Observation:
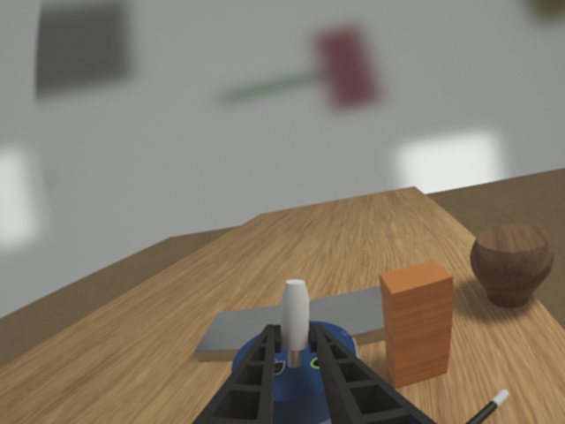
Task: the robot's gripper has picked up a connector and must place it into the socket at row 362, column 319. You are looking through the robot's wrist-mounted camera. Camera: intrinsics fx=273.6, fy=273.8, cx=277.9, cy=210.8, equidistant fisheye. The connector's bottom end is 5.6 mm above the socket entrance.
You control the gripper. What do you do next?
Tilt the connector's top 14° to the left and 8° toward the viewer, pivoting on its tip. Shift the connector 11 mm to the right and 5 mm away from the viewer. Then slide it straight in.
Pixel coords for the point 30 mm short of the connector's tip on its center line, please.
(295, 302)
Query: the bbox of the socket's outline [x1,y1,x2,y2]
[312, 358, 326, 367]
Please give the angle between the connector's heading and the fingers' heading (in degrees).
90°
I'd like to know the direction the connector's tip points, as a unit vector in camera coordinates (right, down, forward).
[0.00, 1.00, -0.01]
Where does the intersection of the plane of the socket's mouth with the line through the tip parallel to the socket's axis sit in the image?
(296, 375)
